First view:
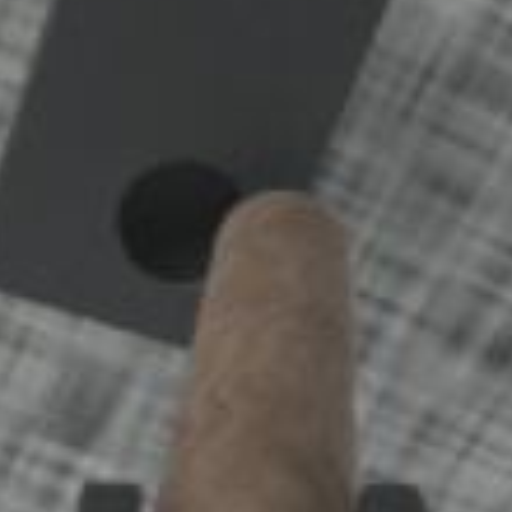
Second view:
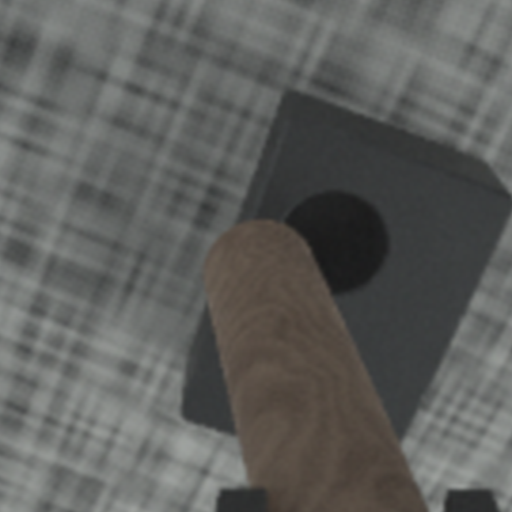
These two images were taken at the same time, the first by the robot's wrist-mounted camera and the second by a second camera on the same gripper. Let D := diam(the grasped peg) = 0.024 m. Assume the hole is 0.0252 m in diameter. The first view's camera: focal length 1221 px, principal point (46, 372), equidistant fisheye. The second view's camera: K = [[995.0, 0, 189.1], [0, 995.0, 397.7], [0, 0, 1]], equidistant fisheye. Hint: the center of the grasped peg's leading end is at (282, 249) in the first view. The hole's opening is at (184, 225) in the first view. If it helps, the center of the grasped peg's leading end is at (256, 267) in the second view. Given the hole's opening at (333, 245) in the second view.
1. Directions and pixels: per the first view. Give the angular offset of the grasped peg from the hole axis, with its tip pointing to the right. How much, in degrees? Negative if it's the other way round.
7.7
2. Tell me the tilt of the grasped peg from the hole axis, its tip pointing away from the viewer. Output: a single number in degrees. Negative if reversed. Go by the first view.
3.8
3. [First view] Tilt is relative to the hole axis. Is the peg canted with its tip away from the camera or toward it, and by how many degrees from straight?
Tip away from the camera, 3.8°
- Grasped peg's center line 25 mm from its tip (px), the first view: (277, 305)
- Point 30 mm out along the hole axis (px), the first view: (190, 294)
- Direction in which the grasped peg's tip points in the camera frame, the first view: [0.21, -0.45, 0.87]
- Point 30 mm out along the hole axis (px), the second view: (342, 297)
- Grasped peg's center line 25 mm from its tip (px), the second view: (274, 319)
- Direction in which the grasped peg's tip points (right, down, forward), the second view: [-0.08, -0.52, 0.85]
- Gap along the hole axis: 13 mm
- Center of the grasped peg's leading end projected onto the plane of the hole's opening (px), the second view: (257, 247)
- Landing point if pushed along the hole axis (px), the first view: (275, 223)
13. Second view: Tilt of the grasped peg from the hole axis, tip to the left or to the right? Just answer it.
Left
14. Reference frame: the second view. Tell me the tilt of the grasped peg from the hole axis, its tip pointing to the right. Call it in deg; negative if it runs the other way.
-8.0
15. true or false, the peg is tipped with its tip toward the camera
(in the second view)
true
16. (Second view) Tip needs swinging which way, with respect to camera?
Away from the camera.
